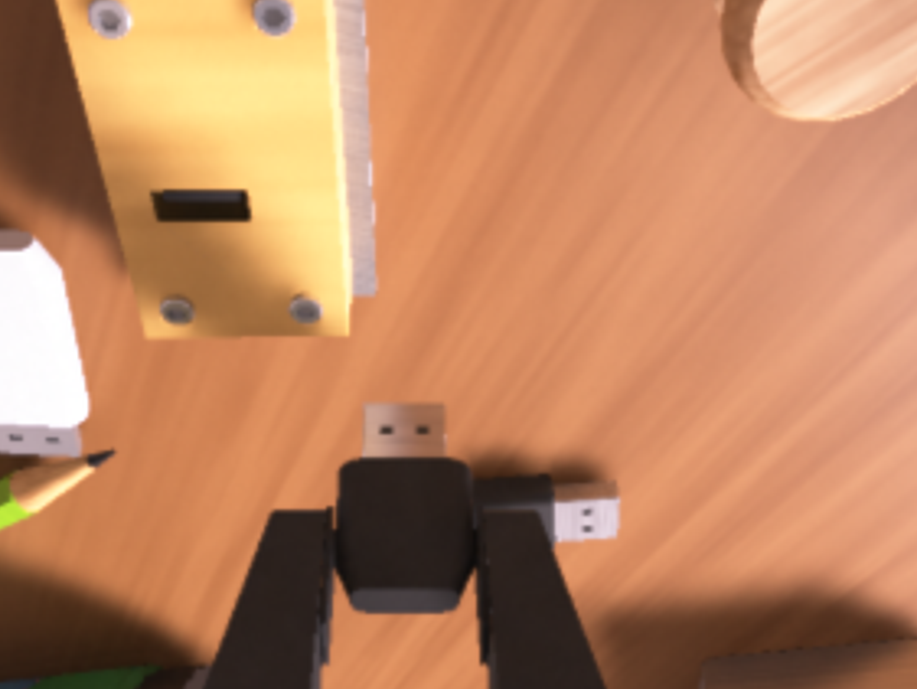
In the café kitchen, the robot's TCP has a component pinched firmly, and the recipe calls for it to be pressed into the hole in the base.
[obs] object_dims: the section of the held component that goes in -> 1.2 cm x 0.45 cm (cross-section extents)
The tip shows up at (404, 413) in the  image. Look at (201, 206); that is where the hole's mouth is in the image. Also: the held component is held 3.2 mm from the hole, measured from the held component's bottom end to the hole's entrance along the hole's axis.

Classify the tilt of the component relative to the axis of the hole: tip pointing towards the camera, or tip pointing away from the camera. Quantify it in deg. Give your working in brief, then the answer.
If it were straight, the component would be seen about 45° from end-on
It's seen about 45° from end-on
Its tail end leans 45 - 45 = 0°
Final answer: 0°
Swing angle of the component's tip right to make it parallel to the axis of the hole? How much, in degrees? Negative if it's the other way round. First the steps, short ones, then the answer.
Tip at (404, 413)
30 mm back along its center line: (404, 577)
If it were straight, that would be at (404, 577)
The difference has a component of 0.0 px right
At about 7.62 px/mm, that's 0.0 / 7.62 = 0.0 mm
Its tail end leans asin(0.0 / 30) = 0° that way
Final answer: 0
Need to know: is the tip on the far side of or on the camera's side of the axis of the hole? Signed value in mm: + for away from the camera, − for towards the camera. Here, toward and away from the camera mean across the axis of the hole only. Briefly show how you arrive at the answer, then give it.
Tip at (404, 413), hole at (201, 206)
Gap along the axis ≈ 3.2 mm
Pushed straight in, it lands at (404, 398)
Its miss has a component of 169.4 px away from the camera
Scale that way ≈ 5.59 px/mm
Offset = 169.4 / 5.59 = 30.3 mm
Final answer: 30.3
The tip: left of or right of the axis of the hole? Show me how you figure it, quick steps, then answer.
Tip at (404, 413), hole at (201, 206)
Gap along the axis ≈ 3.2 mm
Pushed straight in, it lands at (404, 398)
Its miss has a component of 216.2 px right
Scale that way ≈ 7.26 px/mm
Offset = 216.2 / 7.26 = 29.8 mm
Final answer: right
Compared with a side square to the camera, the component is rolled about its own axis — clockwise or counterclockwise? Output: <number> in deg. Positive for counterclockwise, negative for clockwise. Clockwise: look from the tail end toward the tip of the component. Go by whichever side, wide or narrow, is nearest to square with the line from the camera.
0
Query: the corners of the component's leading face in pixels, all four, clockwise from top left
(363, 402), (445, 402), (444, 423), (364, 423)
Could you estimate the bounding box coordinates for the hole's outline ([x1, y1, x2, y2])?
[149, 189, 252, 222]
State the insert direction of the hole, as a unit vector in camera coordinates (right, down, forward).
[0.00, -0.77, 0.64]
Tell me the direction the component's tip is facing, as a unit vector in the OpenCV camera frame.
[0.00, -0.77, 0.64]
